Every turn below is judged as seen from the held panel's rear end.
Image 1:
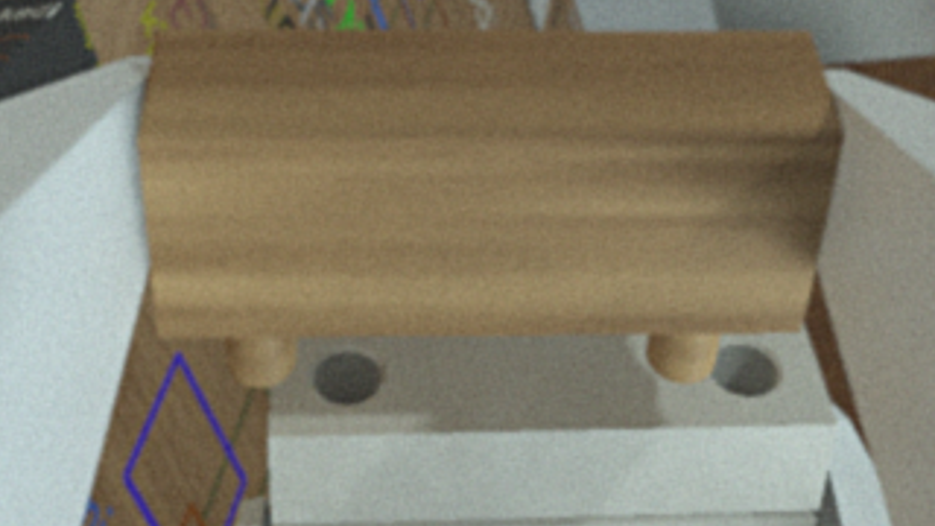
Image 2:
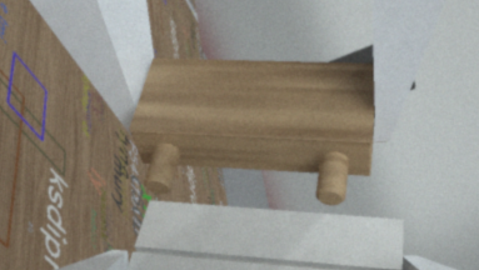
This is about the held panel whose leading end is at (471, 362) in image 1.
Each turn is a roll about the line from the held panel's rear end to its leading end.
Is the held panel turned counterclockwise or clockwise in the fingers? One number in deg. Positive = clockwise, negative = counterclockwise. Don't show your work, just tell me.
-3

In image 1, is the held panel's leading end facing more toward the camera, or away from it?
away
